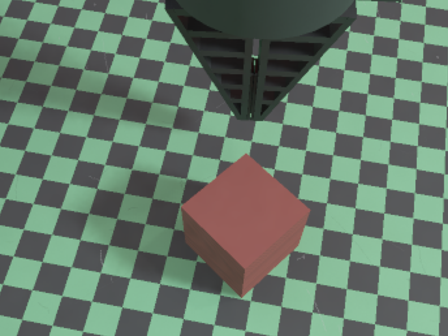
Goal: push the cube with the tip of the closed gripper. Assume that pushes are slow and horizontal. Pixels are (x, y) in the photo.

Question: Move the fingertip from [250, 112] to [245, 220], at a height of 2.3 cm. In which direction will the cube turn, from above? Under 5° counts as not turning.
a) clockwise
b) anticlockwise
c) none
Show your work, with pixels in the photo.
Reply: In the photo, it goes mostly down.
The center of mass is at [243, 227]. Projected to the push's height, it's at [244, 221].
The push's line passes through the center of mass.
Pushing down, through the center of mass, slides it with almost no turn.
Answer: c
